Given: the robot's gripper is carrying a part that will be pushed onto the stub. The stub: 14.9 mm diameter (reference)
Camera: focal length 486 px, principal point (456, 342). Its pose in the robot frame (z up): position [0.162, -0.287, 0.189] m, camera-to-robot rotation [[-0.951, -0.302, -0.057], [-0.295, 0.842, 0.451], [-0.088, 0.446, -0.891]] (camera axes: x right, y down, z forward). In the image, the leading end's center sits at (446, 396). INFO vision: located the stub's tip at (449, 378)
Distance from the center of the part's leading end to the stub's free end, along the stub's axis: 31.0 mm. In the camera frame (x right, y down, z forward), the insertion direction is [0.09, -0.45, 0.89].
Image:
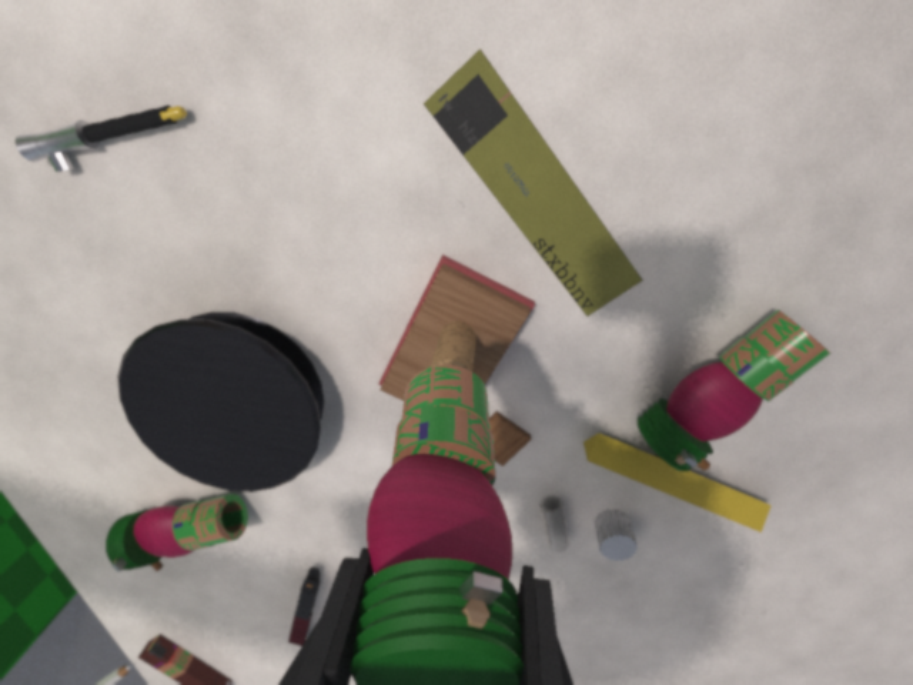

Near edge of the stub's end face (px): (453, 360)
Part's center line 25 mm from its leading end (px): (444, 468)
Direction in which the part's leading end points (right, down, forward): [0.00, -0.60, 0.80]
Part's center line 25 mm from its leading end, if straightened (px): (434, 454)
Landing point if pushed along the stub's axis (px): (456, 346)

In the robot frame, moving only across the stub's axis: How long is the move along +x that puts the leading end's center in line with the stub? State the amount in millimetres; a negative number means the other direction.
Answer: -1.6

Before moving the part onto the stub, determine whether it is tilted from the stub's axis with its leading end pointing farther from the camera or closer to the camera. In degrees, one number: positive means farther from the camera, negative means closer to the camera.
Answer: -9

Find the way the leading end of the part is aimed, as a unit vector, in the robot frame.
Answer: [0.13, -0.14, -0.98]

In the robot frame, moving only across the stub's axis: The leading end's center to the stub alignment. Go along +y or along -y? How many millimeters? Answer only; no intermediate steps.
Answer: 12.7 mm +y

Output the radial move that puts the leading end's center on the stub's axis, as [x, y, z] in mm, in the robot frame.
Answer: [-1.6, 12.7, 0.0]

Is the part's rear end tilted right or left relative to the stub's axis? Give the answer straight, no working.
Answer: Right

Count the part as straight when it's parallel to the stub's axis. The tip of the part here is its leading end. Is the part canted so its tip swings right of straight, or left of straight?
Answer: Left

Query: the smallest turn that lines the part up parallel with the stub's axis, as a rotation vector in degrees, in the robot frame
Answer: [8, 7, 0]

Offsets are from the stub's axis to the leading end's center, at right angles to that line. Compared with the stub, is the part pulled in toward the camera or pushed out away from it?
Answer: Pulled in

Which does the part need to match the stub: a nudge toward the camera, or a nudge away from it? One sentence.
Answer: It needs a nudge away from the camera.
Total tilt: 11 deg
